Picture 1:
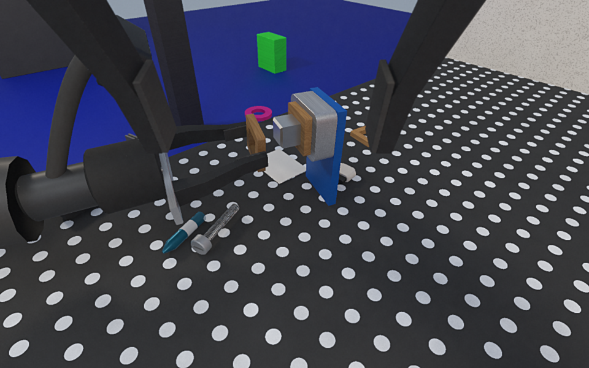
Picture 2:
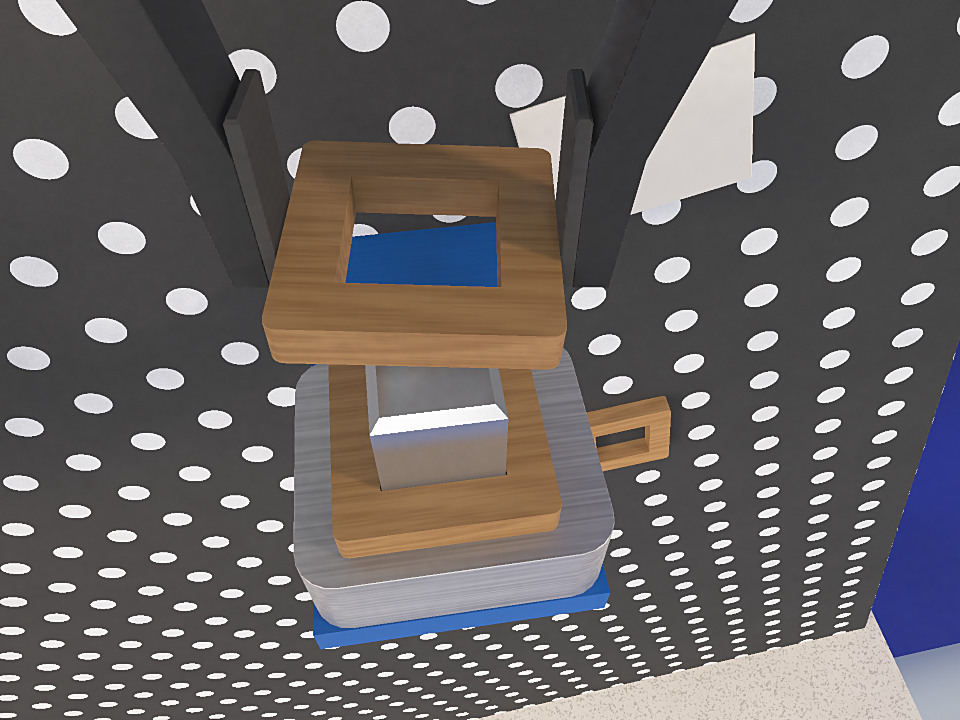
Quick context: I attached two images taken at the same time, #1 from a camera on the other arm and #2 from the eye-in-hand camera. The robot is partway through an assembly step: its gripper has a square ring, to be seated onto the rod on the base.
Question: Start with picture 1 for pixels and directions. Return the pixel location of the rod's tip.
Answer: [276, 133]

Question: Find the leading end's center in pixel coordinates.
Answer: [259, 142]

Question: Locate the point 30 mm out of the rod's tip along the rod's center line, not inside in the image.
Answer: [248, 138]

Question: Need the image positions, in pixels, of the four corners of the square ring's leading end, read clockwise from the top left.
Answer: [253, 112], [265, 138], [265, 171], [254, 145]

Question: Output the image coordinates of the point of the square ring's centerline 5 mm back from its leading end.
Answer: [254, 143]

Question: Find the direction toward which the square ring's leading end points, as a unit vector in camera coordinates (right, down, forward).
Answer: [0.93, -0.21, 0.29]

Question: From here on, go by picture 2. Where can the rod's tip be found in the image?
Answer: [431, 365]

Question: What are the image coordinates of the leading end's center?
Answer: [422, 264]

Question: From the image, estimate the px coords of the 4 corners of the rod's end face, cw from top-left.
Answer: [372, 329], [478, 317], [495, 404], [379, 418]

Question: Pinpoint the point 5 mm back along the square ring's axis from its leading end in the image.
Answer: [422, 242]

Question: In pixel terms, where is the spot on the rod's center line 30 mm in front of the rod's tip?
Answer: [420, 242]

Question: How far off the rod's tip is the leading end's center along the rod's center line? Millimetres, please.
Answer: 19 mm

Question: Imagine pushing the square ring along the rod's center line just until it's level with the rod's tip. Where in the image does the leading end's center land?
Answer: [429, 335]

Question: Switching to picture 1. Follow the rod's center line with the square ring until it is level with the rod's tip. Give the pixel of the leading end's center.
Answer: [276, 138]

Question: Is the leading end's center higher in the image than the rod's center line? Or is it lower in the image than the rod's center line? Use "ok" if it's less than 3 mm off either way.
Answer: Lower

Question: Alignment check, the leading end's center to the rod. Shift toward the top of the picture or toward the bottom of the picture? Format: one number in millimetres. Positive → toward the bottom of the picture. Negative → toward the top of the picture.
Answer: -6

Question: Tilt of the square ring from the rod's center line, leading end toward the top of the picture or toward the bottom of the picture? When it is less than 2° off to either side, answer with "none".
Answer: none

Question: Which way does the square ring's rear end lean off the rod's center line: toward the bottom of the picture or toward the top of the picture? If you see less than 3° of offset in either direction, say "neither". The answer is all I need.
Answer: neither

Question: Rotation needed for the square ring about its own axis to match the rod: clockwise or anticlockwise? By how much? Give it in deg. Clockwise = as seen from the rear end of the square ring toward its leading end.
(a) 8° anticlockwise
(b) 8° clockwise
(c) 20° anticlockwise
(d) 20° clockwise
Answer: a

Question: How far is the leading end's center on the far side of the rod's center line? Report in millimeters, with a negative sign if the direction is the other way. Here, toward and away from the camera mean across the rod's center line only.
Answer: 4

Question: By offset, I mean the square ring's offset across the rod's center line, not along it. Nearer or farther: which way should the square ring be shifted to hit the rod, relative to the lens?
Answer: Nearer

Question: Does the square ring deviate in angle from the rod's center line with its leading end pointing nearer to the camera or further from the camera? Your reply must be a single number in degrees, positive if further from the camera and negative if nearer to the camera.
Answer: -2

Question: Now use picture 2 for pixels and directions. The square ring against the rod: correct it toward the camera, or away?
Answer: toward the camera

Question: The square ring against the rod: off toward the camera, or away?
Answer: away
